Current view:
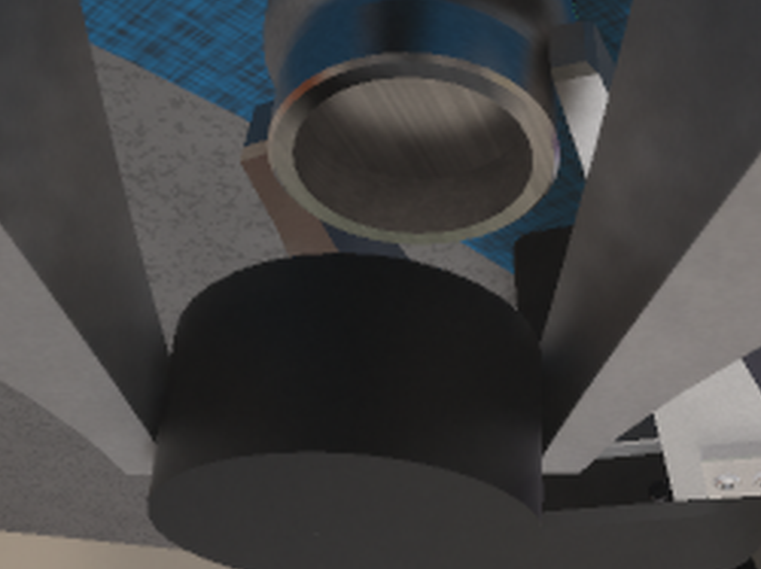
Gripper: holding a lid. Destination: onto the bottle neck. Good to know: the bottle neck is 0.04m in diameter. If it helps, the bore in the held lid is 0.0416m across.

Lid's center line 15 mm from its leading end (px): (349, 467)
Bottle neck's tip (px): (412, 162)
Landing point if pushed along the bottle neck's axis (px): (372, 183)
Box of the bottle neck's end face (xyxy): [273, 61, 552, 244]
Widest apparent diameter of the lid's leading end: 366 px
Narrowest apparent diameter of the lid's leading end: 182 px
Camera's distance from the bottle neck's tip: 13.2 cm

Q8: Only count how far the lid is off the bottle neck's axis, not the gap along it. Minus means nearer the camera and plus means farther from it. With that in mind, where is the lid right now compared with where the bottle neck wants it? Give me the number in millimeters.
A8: +5 mm
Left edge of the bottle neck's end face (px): (272, 155)
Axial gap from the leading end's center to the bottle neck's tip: 29 mm
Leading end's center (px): (357, 358)
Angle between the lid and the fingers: 89.4 degrees
